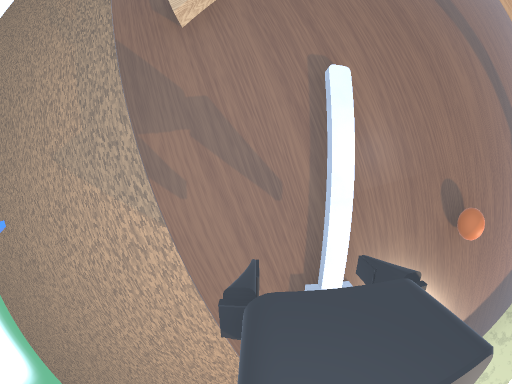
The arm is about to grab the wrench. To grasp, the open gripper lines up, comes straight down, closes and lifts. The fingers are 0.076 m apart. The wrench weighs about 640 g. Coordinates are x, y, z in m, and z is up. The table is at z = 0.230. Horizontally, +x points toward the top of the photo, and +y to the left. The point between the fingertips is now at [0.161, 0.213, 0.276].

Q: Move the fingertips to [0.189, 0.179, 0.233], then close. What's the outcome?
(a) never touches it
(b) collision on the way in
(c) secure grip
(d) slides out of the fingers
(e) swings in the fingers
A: c
